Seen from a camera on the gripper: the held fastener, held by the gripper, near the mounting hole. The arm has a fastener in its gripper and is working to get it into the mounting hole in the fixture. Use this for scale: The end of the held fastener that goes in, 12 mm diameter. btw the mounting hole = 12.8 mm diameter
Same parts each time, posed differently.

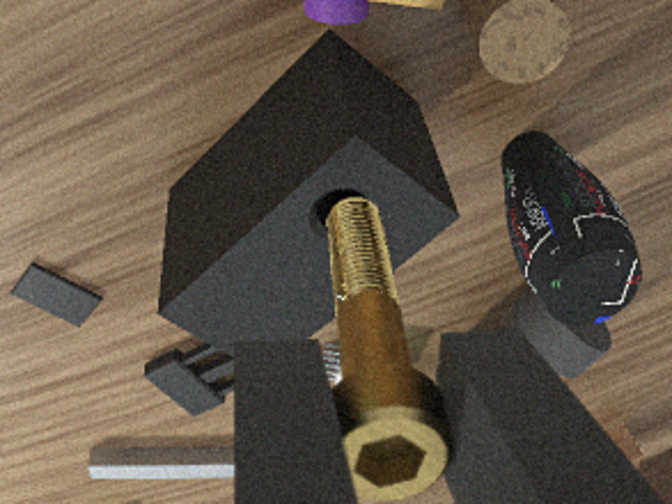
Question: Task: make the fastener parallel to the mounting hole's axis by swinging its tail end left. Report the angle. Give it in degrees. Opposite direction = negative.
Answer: -1.0

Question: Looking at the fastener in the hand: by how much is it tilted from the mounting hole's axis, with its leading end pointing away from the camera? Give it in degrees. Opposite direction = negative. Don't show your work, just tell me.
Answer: 12.0
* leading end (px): (354, 220)
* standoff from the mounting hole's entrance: 14 mm

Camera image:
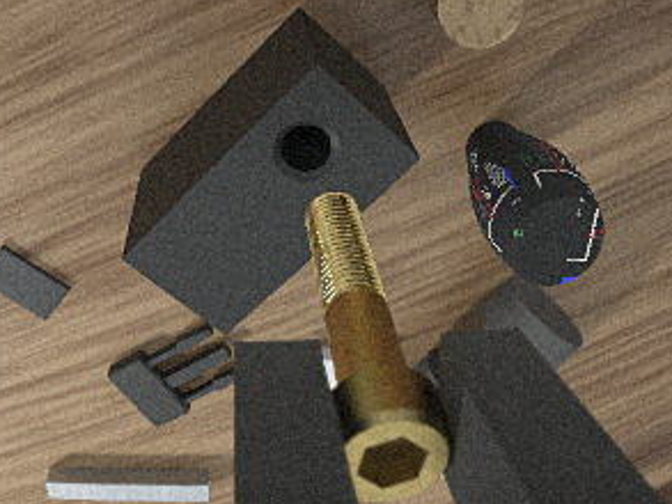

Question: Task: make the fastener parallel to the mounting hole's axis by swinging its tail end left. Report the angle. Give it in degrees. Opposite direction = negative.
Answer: 0.5

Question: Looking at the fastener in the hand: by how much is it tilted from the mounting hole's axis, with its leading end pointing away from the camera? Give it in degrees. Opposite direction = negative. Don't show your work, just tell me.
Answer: 0.4
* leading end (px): (332, 214)
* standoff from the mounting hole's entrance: 28 mm
